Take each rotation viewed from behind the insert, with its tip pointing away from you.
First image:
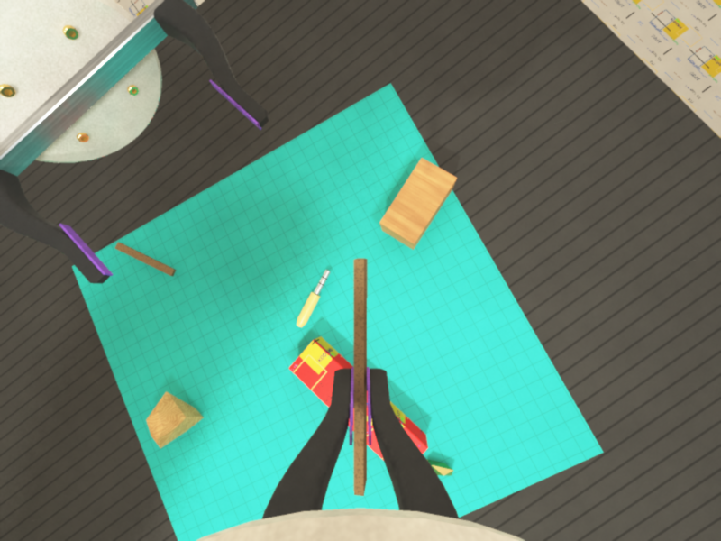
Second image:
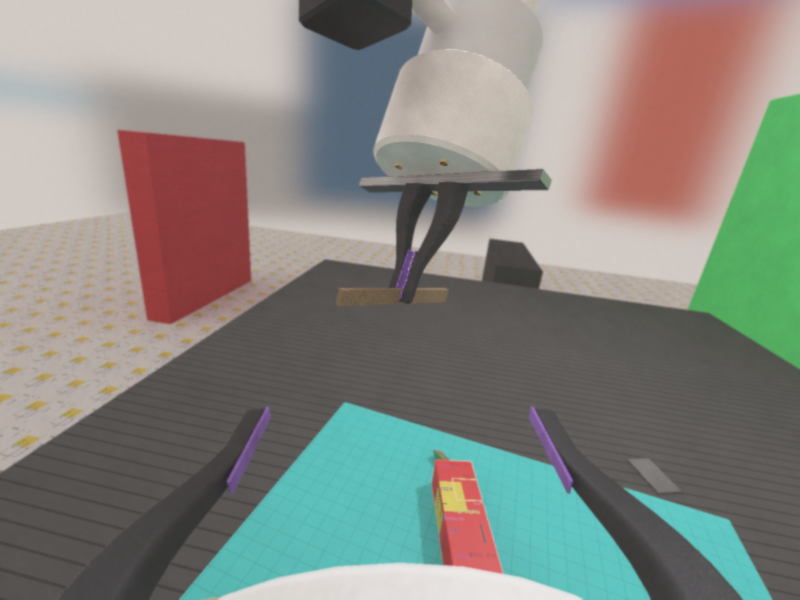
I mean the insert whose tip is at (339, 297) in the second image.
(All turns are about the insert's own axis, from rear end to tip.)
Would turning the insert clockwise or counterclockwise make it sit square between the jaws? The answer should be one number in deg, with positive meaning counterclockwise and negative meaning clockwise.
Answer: -8
